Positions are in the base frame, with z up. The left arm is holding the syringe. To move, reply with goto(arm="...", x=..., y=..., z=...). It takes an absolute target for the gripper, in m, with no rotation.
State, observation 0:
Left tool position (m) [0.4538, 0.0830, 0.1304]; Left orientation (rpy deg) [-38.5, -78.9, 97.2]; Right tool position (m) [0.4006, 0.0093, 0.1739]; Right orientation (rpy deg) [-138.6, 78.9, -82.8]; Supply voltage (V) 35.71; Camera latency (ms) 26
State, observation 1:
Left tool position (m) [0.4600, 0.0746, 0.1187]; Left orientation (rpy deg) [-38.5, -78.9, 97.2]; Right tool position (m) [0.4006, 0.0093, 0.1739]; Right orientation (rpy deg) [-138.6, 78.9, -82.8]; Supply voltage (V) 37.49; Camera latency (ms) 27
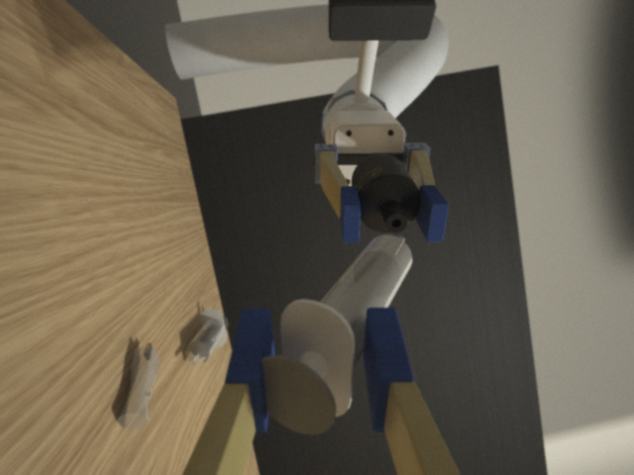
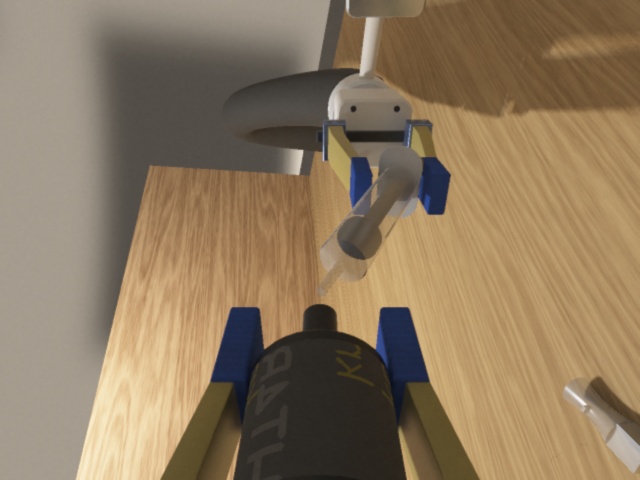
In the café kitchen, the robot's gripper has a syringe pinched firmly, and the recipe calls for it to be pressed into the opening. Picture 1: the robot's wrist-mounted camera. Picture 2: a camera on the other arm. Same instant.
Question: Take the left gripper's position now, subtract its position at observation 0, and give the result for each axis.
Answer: [0.0062, -0.0084, -0.0117]

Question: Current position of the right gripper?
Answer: [0.4006, 0.0093, 0.1739]

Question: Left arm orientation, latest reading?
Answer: [-38.5, -78.9, 97.2]
